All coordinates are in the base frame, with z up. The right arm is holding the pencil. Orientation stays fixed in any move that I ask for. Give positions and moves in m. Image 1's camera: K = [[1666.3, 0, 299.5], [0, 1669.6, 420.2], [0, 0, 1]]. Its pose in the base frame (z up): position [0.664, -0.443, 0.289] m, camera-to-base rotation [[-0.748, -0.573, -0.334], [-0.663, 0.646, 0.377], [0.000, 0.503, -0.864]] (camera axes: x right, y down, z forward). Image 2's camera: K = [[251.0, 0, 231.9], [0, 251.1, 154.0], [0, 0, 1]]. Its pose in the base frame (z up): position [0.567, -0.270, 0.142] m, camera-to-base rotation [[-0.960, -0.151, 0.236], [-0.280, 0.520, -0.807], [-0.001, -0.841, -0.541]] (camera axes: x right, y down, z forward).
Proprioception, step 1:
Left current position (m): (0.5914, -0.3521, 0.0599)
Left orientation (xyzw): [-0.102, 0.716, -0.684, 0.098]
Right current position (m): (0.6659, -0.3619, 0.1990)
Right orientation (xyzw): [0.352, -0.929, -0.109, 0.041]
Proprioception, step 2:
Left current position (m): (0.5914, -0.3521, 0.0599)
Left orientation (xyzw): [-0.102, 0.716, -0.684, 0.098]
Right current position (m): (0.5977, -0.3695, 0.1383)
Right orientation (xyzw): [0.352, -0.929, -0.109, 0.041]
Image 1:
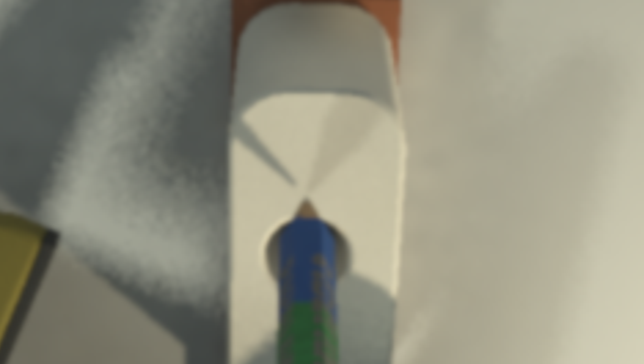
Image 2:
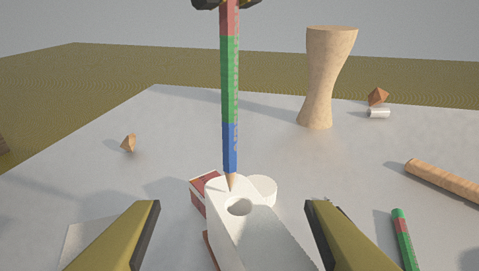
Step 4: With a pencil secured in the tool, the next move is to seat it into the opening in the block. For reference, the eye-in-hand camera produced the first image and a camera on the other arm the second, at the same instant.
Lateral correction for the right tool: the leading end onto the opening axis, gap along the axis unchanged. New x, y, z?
(0.5907, -0.3617, 0.1383)
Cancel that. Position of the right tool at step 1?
(0.6659, -0.3619, 0.1990)
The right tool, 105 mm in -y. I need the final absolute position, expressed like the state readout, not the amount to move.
(0.5977, -0.4745, 0.1383)
